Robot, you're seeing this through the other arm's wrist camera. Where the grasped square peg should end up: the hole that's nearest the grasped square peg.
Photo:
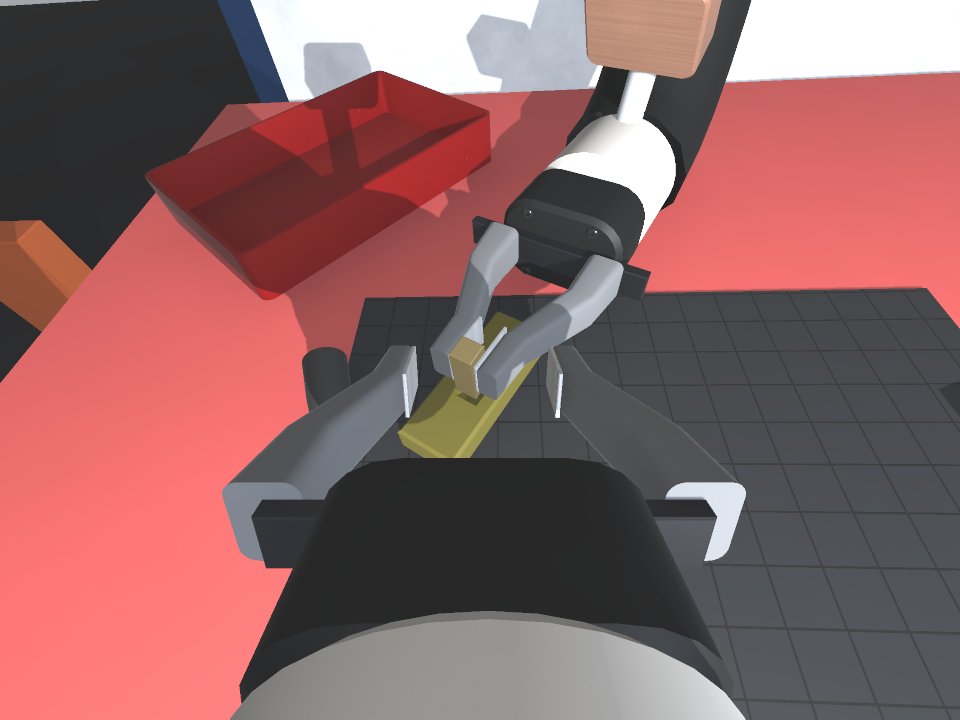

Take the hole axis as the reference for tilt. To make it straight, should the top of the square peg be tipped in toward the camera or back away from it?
It should be tipped 4 degrees back away from the camera.

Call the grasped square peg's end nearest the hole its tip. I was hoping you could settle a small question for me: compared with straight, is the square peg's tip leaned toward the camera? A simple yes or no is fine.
No
